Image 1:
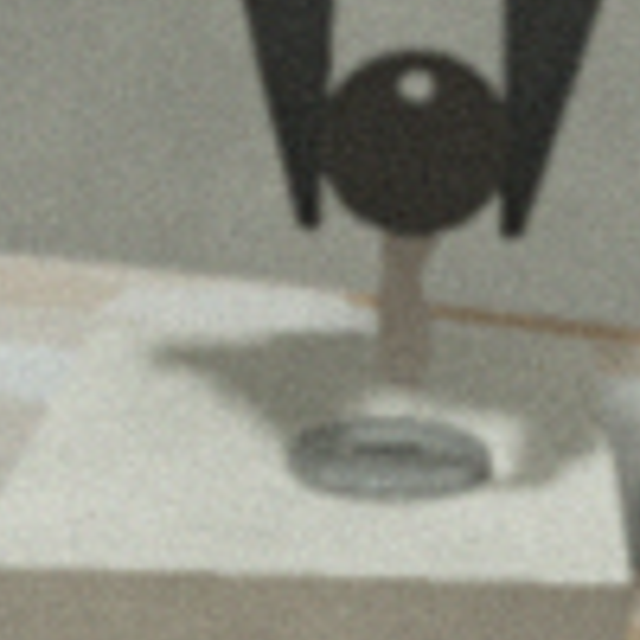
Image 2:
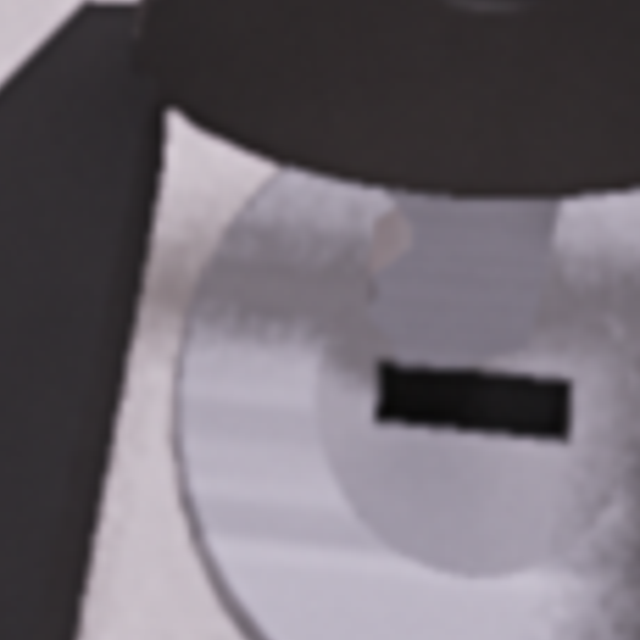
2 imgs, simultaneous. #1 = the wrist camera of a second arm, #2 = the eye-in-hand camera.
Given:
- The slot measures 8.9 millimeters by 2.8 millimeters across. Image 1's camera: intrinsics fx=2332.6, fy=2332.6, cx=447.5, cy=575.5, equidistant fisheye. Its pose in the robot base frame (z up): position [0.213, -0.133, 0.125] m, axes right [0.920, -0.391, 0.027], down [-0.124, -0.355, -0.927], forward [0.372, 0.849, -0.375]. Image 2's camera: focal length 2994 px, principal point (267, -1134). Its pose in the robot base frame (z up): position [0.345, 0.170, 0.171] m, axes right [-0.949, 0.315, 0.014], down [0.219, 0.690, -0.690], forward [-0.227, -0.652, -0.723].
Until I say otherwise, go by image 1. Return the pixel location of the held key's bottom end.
(409, 391)
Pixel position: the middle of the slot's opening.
(388, 447)
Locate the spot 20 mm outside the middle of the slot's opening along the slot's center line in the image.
(391, 299)
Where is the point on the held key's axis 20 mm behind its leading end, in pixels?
(412, 240)
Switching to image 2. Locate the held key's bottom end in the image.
(427, 339)
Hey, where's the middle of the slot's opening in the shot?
(473, 401)
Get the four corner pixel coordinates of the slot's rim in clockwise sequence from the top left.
(377, 358), (572, 378), (571, 445), (372, 424)
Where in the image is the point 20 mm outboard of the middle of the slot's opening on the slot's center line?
(505, 241)
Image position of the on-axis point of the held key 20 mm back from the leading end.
(454, 163)
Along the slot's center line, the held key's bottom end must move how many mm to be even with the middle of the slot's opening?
7.8 mm
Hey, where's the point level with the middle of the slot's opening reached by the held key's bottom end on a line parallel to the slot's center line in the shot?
(418, 397)
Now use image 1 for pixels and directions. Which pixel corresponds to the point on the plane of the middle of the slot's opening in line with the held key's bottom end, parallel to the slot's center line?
(408, 448)
